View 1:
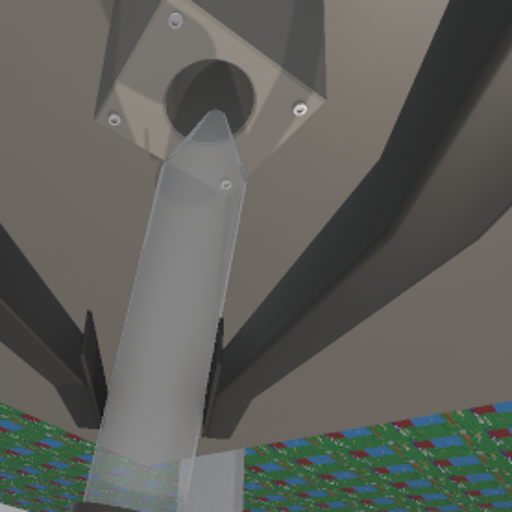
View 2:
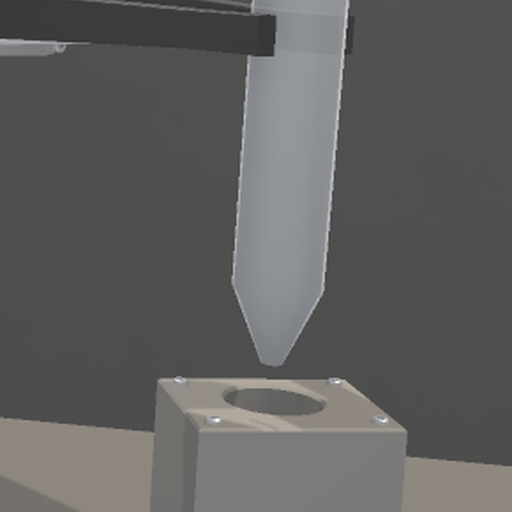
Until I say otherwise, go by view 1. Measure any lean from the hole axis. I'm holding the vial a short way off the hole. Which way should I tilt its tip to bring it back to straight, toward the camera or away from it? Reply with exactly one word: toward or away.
away

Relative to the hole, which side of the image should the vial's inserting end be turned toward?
Left

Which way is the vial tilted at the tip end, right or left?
Right

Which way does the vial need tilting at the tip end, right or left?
Left

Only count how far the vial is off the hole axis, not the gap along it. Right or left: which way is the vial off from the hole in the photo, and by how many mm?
Right, 2.4 mm

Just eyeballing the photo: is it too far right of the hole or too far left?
It's too far right.

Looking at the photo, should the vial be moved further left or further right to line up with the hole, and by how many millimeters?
Further left, 2.4 mm

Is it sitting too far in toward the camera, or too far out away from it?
Too far in toward the camera

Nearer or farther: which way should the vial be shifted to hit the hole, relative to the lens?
Farther
